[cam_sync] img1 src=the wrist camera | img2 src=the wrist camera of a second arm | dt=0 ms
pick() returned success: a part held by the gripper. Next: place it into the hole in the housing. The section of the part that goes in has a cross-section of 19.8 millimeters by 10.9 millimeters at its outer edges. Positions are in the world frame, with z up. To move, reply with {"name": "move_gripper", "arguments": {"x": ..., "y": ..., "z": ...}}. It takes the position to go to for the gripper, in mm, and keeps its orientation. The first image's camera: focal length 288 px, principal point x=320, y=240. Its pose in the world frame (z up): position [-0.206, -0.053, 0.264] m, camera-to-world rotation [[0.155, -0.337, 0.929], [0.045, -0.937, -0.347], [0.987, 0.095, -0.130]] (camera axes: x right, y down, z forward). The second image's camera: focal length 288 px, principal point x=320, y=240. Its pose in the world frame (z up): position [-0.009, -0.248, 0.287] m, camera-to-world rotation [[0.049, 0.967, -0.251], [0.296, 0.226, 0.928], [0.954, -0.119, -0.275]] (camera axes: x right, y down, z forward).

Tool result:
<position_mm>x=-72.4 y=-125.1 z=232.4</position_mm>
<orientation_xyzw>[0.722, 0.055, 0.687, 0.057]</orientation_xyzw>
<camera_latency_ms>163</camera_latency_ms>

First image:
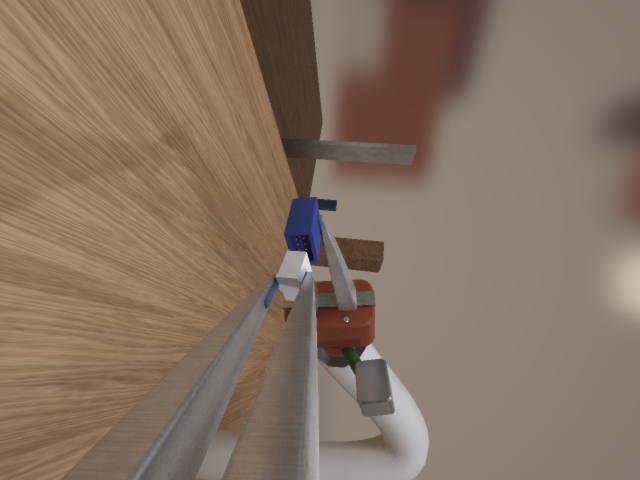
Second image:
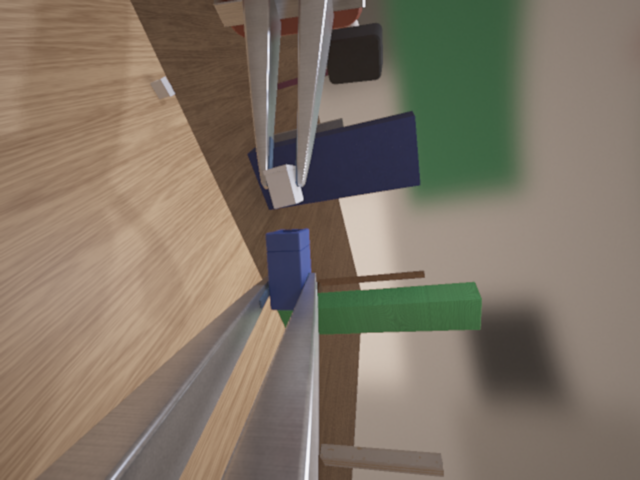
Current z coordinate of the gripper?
232.4
